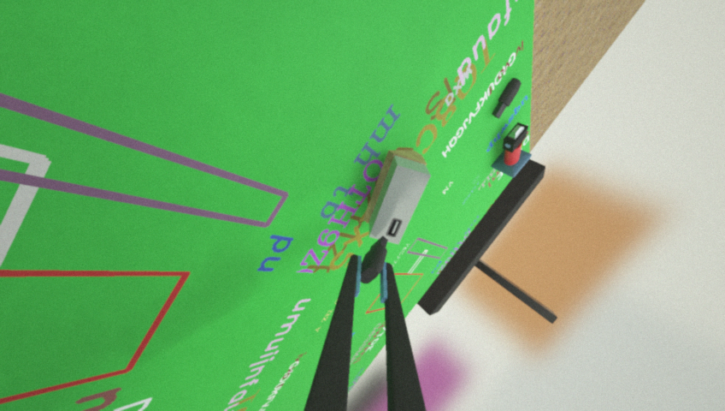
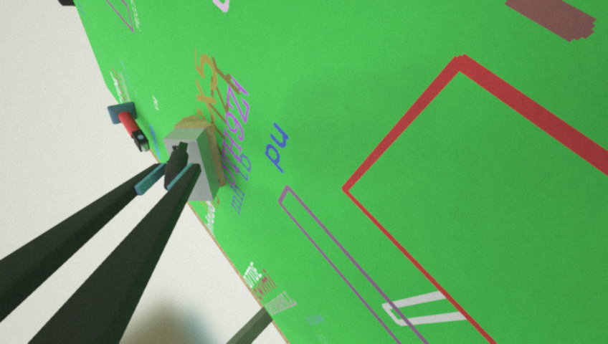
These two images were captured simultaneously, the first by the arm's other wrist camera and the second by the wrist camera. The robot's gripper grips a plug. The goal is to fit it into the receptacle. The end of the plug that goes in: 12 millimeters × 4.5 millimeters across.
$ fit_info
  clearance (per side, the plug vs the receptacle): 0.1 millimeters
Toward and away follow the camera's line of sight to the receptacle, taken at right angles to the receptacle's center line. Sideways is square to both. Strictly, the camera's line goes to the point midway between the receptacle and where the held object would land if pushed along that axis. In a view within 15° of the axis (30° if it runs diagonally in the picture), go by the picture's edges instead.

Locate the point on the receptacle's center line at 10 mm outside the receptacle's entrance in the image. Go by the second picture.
(173, 163)
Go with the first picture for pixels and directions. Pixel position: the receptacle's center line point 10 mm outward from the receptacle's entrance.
(395, 236)
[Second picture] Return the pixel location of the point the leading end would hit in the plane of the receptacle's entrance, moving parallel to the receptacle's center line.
(188, 143)
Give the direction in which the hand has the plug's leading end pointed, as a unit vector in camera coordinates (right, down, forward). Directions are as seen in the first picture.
[0.23, -0.41, 0.88]
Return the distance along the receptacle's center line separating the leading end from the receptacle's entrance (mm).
8.6 mm
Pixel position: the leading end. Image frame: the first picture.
(379, 243)
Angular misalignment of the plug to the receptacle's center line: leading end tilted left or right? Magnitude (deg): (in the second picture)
left, 10 degrees
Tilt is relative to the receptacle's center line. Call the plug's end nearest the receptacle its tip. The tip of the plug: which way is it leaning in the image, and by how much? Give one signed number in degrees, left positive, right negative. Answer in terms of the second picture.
10°
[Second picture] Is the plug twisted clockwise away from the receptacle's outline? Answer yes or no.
Yes
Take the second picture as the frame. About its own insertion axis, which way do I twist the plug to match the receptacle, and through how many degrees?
Counterclockwise, through 22 degrees.
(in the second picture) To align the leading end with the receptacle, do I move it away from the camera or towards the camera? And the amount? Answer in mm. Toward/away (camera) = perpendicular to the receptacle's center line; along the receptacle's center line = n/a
away, 11.4 mm
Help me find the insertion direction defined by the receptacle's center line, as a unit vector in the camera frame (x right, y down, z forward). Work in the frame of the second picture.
[-0.02, -0.57, 0.82]
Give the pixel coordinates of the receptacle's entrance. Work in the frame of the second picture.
(180, 155)
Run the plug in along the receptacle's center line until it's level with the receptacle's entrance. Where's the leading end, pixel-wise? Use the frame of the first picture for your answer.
(378, 235)
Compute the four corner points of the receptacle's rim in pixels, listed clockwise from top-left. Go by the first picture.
(394, 219), (400, 221), (394, 236), (387, 234)
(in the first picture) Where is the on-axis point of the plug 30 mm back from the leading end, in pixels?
(369, 273)
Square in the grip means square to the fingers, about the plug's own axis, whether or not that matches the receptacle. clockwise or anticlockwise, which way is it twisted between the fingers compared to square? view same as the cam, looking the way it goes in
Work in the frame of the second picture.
clockwise
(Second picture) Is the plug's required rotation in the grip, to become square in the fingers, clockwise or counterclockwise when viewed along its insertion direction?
Counterclockwise
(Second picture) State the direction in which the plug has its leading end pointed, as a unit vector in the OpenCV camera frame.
[-0.26, -0.56, 0.79]
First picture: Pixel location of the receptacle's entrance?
(394, 227)
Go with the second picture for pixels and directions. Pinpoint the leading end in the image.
(182, 150)
